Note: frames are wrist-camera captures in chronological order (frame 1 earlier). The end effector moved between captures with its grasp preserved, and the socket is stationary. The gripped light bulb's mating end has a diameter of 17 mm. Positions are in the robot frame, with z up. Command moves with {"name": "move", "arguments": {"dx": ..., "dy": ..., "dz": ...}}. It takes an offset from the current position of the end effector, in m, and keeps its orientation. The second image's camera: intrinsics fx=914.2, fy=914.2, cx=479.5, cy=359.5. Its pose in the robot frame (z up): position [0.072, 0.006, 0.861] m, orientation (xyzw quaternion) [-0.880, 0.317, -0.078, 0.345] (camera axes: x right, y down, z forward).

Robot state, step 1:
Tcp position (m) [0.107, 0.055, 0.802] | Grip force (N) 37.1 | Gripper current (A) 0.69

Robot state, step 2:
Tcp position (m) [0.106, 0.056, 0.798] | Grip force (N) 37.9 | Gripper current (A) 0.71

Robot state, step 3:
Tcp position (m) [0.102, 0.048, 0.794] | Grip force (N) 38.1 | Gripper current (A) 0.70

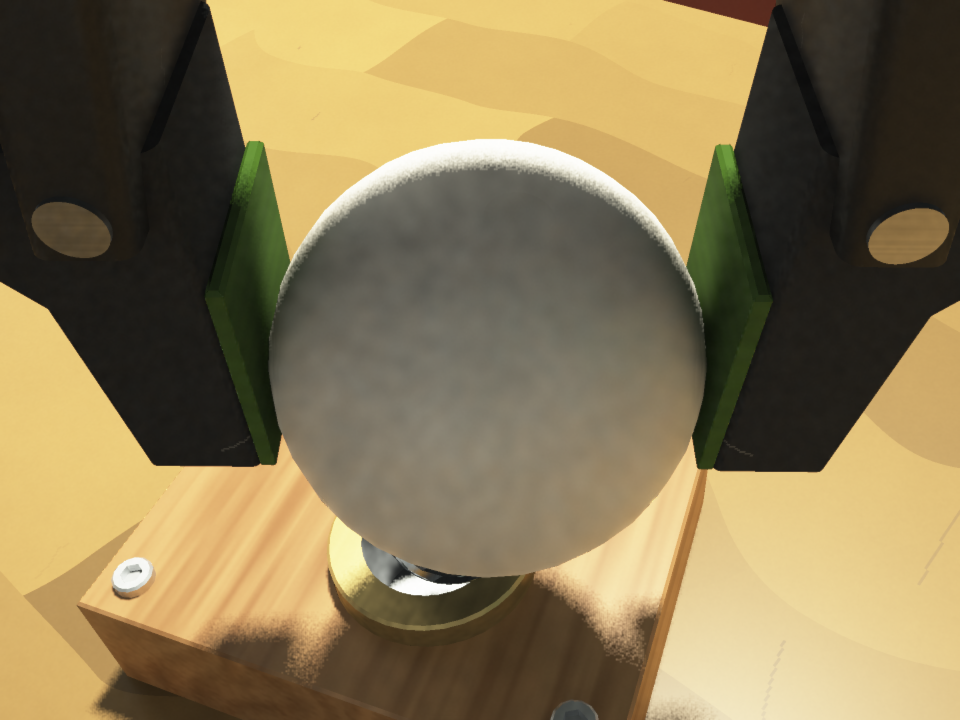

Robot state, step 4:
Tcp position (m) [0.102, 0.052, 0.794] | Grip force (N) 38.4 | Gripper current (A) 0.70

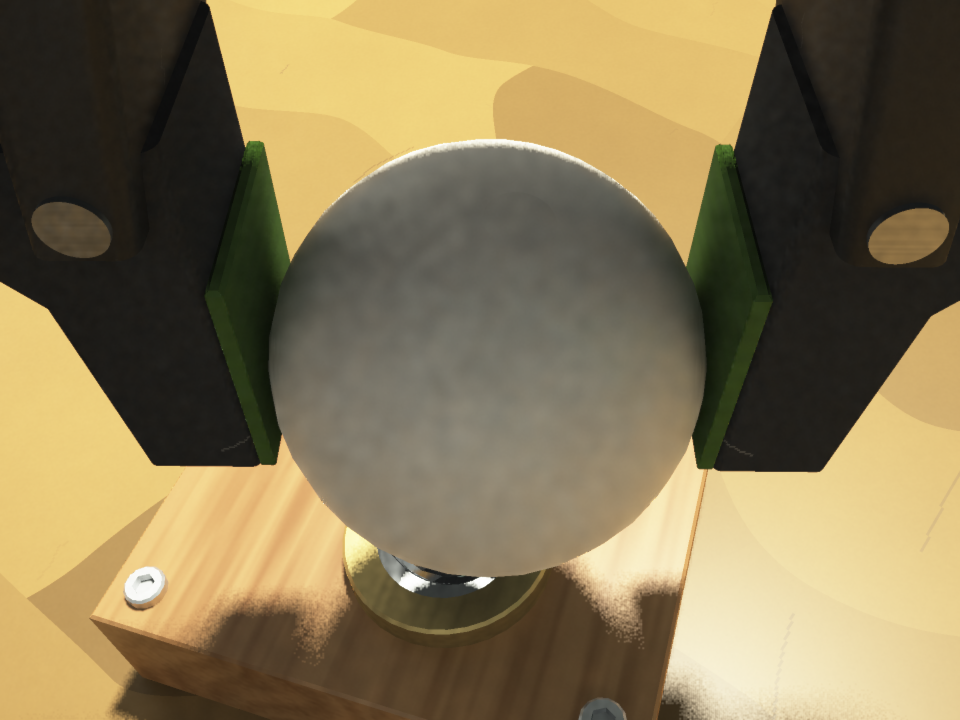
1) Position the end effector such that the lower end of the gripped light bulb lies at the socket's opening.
{"name": "move", "arguments": {"dx": 0.000, "dy": 0.000, "dz": -0.002}}

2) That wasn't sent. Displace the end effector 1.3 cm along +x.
{"name": "move", "arguments": {"dx": 0.013, "dy": 0.000, "dz": 0.000}}
